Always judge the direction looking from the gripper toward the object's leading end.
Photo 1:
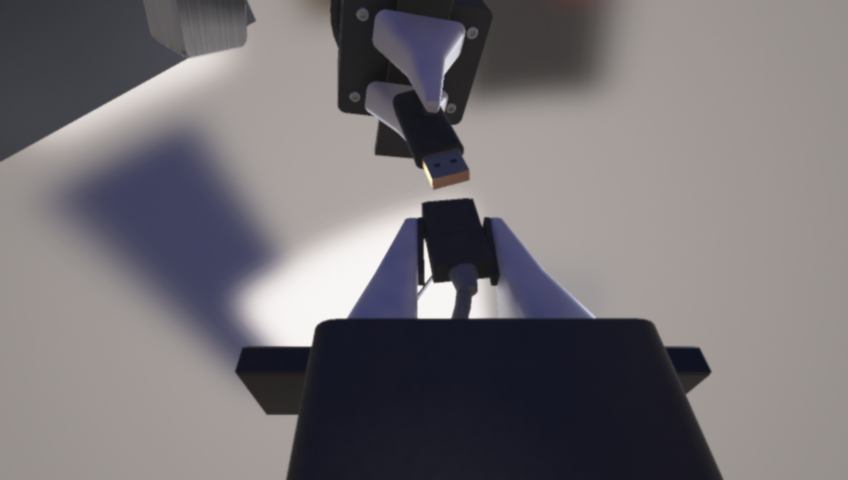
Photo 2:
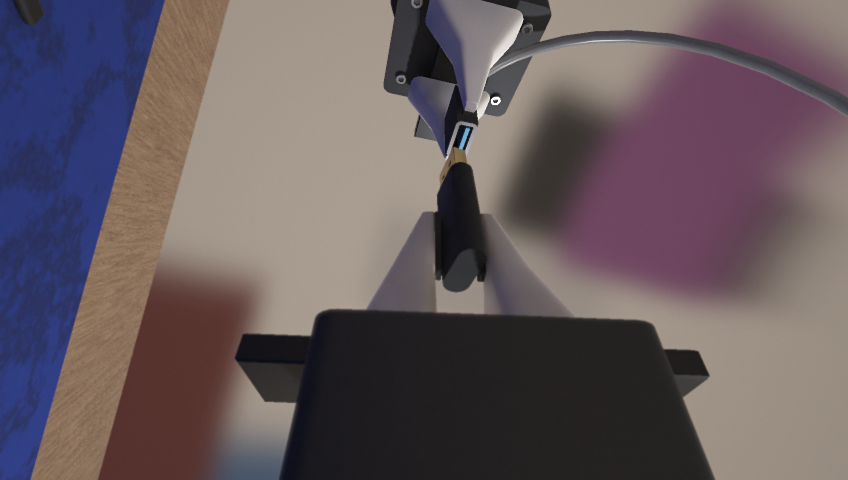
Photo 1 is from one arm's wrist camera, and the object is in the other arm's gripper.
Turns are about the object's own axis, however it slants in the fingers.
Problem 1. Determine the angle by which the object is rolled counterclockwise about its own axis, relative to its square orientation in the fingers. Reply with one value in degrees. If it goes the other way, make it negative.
-19

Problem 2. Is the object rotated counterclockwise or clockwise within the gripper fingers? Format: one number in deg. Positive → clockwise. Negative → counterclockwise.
19
